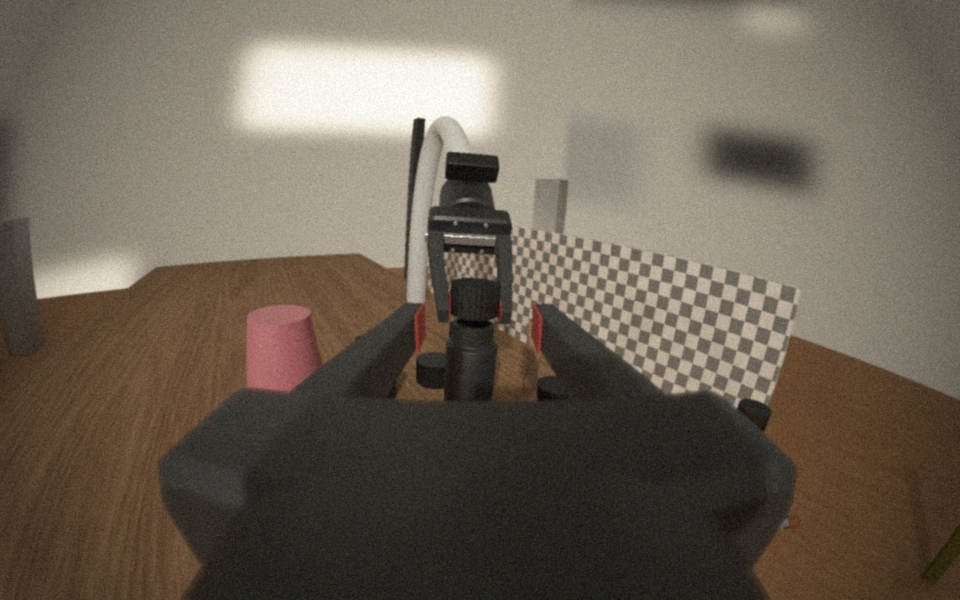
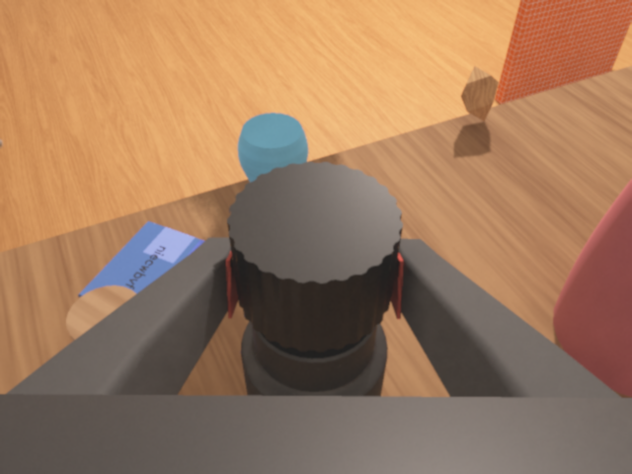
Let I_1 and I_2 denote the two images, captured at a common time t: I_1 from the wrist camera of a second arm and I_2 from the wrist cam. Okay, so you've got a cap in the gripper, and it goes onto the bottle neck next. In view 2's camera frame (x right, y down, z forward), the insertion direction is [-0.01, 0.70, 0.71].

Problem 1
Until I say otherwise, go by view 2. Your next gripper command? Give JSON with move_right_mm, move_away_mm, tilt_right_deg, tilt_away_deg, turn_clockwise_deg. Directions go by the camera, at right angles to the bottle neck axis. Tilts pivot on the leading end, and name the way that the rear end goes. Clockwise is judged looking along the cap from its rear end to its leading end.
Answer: {"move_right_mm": 0.0, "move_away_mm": 0.2, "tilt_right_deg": 0, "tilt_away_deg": 0, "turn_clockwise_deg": 0}
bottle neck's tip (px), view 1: (473, 322)
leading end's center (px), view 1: (474, 313)
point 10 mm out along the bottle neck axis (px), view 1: (474, 312)
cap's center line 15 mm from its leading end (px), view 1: (475, 297)
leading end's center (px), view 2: (314, 286)
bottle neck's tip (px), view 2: (314, 305)
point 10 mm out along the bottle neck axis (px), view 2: (314, 284)
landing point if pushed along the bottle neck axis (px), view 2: (314, 306)
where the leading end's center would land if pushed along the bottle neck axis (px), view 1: (473, 322)
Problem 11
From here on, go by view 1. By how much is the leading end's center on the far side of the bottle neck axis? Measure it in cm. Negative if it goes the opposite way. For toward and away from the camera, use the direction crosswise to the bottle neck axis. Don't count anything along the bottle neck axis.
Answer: 0.02
